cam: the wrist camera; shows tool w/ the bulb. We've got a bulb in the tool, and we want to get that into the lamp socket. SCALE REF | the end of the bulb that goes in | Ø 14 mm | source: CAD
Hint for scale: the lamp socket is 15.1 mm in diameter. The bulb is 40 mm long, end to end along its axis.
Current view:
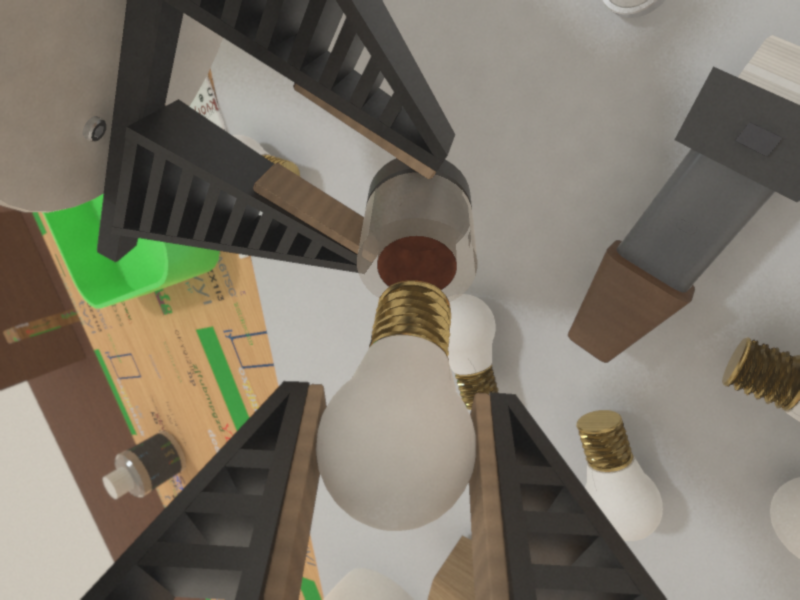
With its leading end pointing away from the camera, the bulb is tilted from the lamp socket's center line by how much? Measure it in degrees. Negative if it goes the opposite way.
2.5

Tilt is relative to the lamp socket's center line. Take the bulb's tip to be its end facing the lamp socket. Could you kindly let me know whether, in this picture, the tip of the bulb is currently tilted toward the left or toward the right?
The tip is tilted toward the right.

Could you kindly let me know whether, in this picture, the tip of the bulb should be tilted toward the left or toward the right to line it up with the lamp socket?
The tip should be tilted toward the left.

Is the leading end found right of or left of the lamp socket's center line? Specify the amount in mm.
Left, 0.1 mm

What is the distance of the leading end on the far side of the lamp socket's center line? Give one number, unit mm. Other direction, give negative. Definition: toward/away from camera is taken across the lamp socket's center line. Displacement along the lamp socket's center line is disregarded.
4.8

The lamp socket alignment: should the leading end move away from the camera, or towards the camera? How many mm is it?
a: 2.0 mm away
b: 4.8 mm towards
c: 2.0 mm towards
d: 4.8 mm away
b
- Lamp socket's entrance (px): (416, 267)
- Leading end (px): (414, 306)
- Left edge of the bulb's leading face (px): (379, 303)
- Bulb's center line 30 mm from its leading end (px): (395, 452)
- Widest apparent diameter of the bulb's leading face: 72 px
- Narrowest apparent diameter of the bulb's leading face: 52 px
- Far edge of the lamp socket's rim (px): (415, 296)
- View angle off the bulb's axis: 43.8°
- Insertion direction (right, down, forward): [0.04, -0.71, 0.70]
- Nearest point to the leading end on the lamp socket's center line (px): (416, 288)
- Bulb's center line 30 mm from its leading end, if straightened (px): (409, 457)
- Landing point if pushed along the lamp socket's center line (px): (415, 286)
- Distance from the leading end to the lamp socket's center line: 4.8 mm
